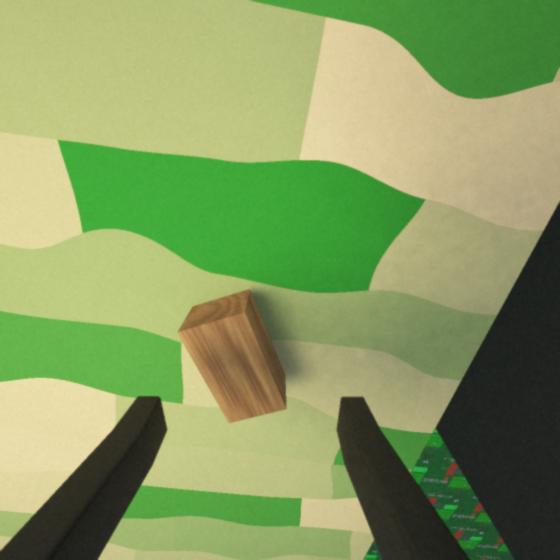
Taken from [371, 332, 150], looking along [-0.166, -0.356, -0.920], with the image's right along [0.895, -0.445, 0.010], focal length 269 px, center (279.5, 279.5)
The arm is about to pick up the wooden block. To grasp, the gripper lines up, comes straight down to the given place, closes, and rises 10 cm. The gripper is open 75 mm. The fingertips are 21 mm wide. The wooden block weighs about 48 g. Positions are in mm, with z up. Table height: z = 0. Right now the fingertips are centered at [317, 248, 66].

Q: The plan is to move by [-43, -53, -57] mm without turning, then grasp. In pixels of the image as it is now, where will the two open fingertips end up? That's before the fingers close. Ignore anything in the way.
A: [189, 413] and [293, 413]

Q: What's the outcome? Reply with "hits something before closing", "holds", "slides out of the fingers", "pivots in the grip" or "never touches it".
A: never touches it

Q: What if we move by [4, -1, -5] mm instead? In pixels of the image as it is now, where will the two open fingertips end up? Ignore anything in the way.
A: [177, 403] and [345, 404]

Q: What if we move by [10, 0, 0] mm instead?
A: [183, 406] and [359, 407]
